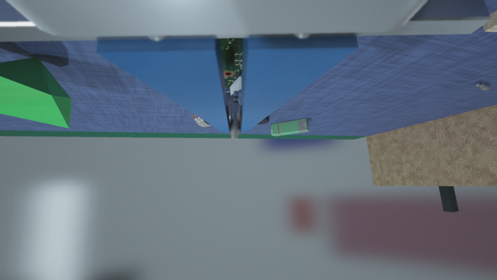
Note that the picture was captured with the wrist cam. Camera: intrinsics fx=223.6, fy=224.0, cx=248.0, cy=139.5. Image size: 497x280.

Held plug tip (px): [236, 91]
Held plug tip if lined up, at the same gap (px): [228, 89]
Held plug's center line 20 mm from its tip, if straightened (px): [237, 118]
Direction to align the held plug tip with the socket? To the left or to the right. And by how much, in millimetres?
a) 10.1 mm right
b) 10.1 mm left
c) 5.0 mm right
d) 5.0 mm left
d
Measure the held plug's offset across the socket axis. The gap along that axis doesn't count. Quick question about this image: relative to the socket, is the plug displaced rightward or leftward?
It's displaced rightward.
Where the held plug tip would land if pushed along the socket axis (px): [235, 76]
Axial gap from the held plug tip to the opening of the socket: 11.4 mm
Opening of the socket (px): [228, 73]
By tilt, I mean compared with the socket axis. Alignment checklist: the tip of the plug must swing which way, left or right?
left
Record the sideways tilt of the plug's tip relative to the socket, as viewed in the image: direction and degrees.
Right, 4°
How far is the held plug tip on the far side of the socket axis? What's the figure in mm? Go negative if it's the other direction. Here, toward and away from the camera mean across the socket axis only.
4.3
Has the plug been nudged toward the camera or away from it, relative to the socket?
Away from it
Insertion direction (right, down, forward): [-0.05, -0.98, 0.18]
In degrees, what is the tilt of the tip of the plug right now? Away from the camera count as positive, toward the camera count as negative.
-4°
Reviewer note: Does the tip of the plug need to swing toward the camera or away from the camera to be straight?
The tip needs to swing 4° away from the camera.
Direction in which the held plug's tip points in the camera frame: [0.03, -0.99, 0.11]
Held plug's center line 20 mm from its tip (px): [235, 118]
